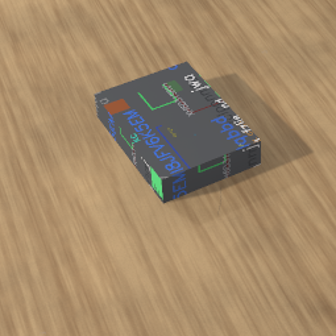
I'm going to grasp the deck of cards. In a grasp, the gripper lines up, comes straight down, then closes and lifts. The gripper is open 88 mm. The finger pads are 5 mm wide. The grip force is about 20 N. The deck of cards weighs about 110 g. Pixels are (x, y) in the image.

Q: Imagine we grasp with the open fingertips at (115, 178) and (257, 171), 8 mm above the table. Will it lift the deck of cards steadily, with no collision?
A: No.
